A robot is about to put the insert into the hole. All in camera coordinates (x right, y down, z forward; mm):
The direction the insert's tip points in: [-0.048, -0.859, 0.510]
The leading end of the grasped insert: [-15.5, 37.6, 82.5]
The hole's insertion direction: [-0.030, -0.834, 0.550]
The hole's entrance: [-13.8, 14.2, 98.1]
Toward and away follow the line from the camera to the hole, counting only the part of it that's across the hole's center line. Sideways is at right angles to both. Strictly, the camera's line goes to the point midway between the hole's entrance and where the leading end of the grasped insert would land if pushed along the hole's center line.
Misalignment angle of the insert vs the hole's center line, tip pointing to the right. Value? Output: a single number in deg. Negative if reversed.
-1

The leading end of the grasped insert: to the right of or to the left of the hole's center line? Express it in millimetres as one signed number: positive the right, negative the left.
-2.5

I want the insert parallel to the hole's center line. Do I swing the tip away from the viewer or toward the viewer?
away
